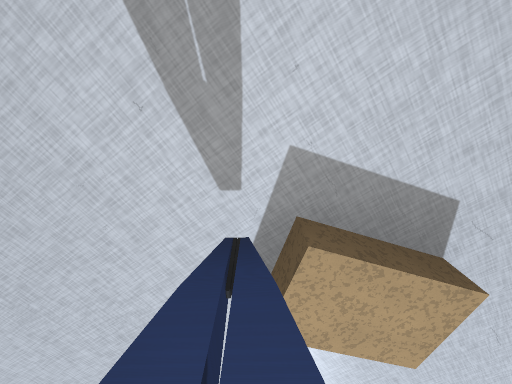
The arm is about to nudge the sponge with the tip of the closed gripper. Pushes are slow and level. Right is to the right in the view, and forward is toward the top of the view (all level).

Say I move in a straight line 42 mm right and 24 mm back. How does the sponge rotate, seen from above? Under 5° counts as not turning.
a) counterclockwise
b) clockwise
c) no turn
c

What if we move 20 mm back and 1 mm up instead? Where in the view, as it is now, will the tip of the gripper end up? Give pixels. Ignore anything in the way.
(238, 272)

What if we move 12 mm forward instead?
(236, 220)
